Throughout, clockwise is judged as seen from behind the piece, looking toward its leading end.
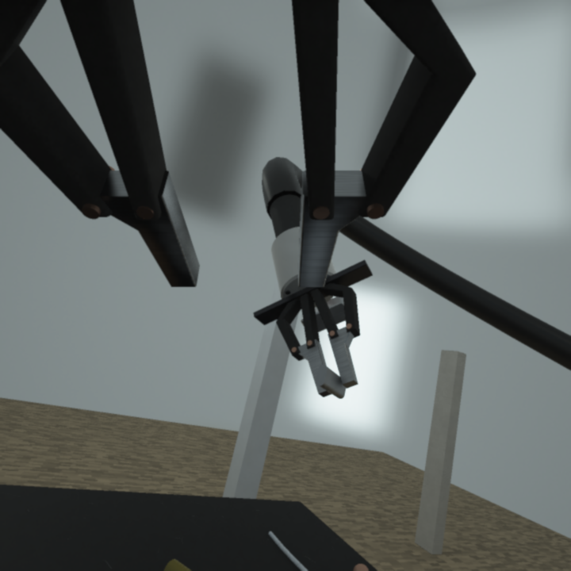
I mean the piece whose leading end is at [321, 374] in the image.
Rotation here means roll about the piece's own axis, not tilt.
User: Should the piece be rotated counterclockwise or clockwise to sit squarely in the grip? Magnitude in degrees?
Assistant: clockwise, 29 degrees

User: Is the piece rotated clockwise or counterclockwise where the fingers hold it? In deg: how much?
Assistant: counterclockwise, 29 degrees
